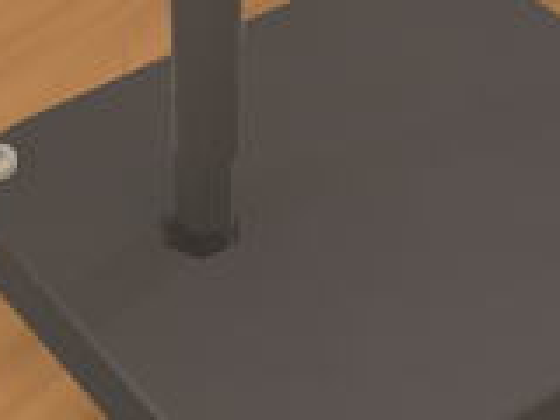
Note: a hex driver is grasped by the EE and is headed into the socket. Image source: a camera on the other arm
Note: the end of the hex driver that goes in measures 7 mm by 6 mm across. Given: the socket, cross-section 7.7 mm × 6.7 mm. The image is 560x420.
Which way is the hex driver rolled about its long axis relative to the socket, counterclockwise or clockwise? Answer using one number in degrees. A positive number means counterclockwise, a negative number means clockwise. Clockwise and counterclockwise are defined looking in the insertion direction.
-21
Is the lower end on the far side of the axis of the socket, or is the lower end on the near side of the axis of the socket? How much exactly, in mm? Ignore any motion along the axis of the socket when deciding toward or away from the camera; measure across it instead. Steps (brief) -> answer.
Lower end at [208, 215], socket at [200, 228]
Gap along the axis ≈ 0.1 mm
Pushed straight in, it lands at [208, 216]
Its miss has a component of 12.0 px to the far side
Scale that way ≈ 6.49 px/mm
Offset = 12.0 / 6.49 = 1.8 mm
Answer: far side, 1.8 mm
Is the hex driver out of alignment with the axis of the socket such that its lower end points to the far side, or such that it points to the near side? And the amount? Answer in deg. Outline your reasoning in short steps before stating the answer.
If it were straight, the hex driver would be seen about 47° from end-on
It's seen about 47° from end-on
Its rear end leans 47 - 47 = 0°
Answer: 0 degrees
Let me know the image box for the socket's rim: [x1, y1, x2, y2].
[167, 205, 233, 252]
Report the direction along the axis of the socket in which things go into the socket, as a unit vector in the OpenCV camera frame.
[0.04, 0.75, 0.66]
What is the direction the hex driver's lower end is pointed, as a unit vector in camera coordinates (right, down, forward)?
[0.04, 0.75, 0.66]
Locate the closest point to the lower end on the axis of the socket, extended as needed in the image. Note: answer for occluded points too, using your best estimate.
[200, 227]
